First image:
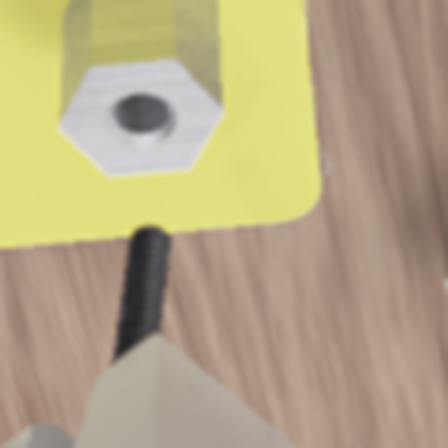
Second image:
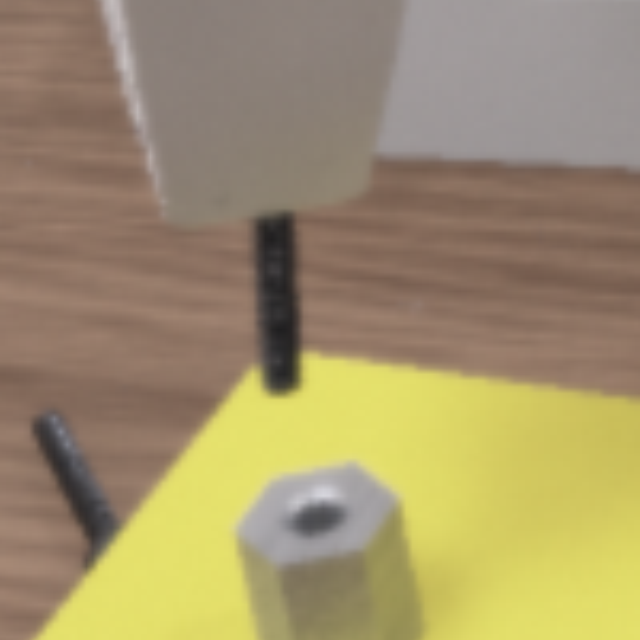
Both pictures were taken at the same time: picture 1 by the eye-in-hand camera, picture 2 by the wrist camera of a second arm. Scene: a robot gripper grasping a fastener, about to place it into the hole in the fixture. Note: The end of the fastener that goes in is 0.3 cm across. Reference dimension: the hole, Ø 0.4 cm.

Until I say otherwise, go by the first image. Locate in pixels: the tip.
(150, 238)
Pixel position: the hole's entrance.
(141, 119)
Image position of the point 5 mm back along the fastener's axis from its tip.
(144, 288)
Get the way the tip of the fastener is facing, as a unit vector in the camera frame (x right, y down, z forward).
[0.04, -0.46, 0.88]
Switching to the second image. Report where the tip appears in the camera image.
(281, 385)
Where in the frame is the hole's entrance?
(316, 512)
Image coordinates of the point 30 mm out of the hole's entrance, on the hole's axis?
(243, 154)
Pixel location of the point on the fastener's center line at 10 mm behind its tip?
(275, 261)
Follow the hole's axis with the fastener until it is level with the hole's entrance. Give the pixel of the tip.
(308, 517)
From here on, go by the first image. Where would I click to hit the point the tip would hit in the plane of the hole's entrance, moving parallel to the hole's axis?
(150, 122)
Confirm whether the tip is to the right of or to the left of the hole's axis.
right
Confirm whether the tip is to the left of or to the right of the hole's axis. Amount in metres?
right, 0.001 m
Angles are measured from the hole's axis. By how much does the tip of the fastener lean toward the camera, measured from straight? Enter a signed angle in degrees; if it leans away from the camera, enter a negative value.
-5.1°
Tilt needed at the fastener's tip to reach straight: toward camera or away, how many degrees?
Toward, 5.1°
